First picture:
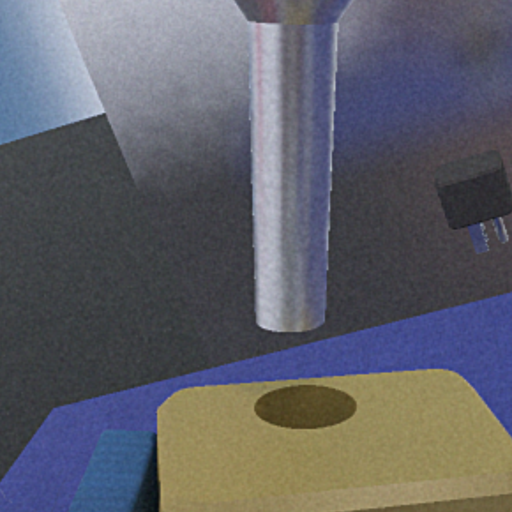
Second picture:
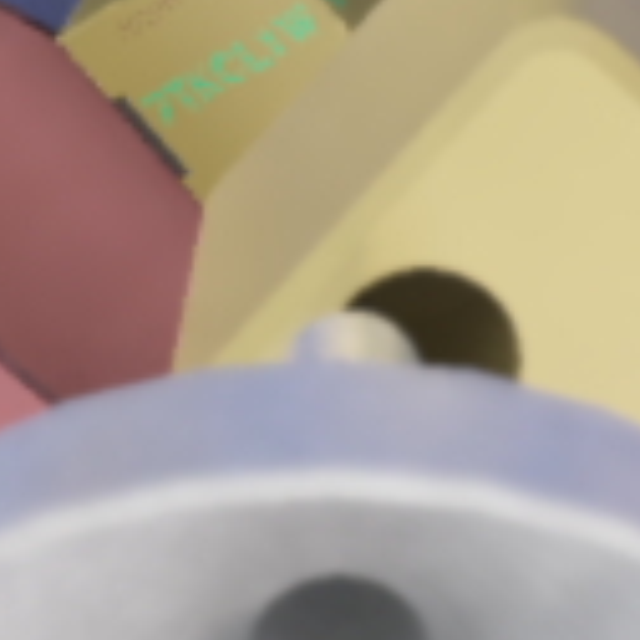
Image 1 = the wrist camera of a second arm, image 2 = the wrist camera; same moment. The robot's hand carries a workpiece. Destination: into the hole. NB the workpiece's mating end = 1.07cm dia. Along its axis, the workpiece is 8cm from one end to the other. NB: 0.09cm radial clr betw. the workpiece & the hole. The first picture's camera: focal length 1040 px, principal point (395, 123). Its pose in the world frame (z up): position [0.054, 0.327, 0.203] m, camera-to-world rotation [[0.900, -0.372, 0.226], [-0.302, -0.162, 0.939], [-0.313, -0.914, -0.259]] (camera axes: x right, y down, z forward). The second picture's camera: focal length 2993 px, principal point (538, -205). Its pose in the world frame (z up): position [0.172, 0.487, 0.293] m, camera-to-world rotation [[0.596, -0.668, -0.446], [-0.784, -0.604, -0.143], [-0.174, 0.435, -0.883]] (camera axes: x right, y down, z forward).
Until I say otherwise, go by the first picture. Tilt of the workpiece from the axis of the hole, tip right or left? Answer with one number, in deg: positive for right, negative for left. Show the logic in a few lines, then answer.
Tip at (290, 319)
30 mm back along its center line: (292, 81)
If it were straight, that would be at (292, 81)
The difference has a component of 0.1 px left
At about 8.36 px/mm, that's 0.1 / 8.36 = 0.0 mm
Its tail end leans asin(0.0 / 30) = 0° that way
Final answer: 0
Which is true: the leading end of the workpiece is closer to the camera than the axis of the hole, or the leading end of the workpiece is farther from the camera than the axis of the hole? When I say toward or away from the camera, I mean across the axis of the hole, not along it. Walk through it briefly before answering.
The first picture: tip at (290, 319), hole at (305, 406)
The second picture: tip at (349, 380), hole at (423, 361)
Let g be the gap along the axis, d the offset away from the first picture's camera, and s the offset to the right in the first picture
s ≈ -2.0 mm
In the first picture it looks 10.4 mm out along the axis: 0.91 g + 0.42 d = 10.4
In the second picture it looks 0.9 mm out along the axis: 0.35 g - 0.74 d - 0.58 s = 0.9
Solving: g = 9.2 mm, d = 4.7 mm
Final answer: Farther
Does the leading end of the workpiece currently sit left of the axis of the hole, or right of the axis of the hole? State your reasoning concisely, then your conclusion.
Tip at (290, 319), hole at (305, 406)
Gap along the axis ≈ 9.3 mm
Pushed straight in, it lands at (289, 390)
Its miss has a component of 16.2 px left
Scale that way ≈ 8.09 px/mm
Offset = 16.2 / 8.09 = 2.0 mm
Final answer: Left
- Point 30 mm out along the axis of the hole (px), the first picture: (308, 165)
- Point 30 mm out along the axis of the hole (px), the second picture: (429, 562)
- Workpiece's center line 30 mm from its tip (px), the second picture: (341, 598)
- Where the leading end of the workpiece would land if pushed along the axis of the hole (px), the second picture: (351, 326)
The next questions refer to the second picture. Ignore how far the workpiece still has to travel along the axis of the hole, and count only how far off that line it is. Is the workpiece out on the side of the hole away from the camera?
No
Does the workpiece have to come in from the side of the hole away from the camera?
No
